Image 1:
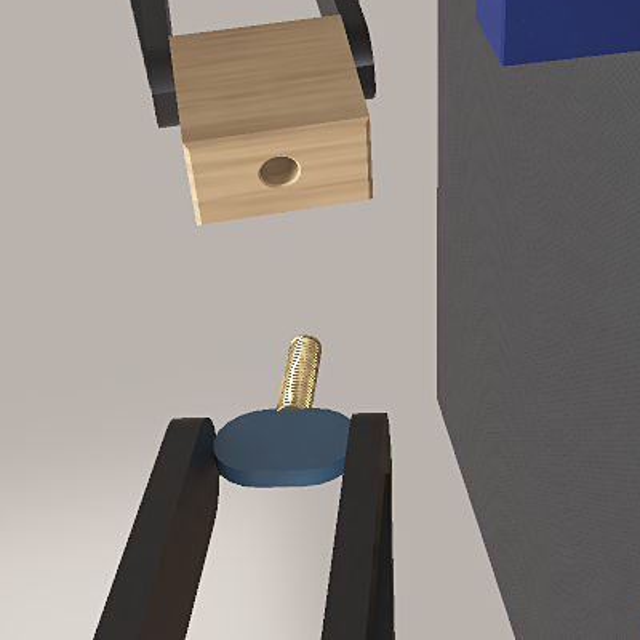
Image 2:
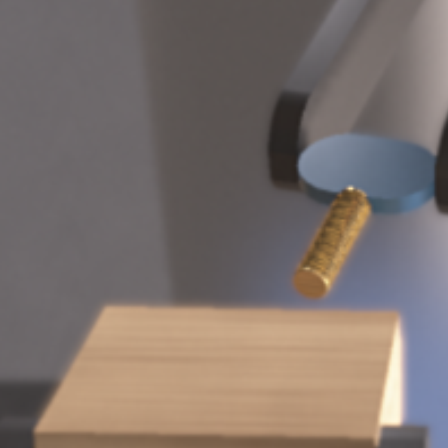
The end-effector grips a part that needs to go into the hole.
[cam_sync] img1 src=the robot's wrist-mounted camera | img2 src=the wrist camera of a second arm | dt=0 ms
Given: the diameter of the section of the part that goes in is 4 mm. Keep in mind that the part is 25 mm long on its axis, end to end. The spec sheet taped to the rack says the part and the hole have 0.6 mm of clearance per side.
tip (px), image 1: (306, 347)
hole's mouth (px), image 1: (279, 172)
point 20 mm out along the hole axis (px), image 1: (301, 279)
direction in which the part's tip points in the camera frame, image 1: [0.02, -0.46, 0.89]
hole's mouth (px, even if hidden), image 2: (259, 382)
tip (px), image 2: (309, 285)
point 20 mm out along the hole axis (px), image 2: (289, 292)
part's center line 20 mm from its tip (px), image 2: (370, 171)
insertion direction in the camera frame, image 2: [-0.02, 0.32, -0.95]
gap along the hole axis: 28.7 mm
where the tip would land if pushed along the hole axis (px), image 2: (271, 411)
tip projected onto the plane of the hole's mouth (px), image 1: (274, 187)
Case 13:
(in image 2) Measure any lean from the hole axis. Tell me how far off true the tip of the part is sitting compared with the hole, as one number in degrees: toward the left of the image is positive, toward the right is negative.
7°
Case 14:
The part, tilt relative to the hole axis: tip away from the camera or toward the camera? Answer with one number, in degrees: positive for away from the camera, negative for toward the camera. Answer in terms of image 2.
21
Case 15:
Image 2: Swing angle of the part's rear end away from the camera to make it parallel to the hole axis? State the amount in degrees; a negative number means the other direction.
21
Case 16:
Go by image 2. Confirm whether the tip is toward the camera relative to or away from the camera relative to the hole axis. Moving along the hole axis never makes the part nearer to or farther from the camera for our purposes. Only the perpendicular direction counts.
away
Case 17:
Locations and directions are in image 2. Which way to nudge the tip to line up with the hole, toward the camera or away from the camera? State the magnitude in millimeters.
toward, 2.3 mm
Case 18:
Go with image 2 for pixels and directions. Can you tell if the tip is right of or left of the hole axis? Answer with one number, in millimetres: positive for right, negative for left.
1.7
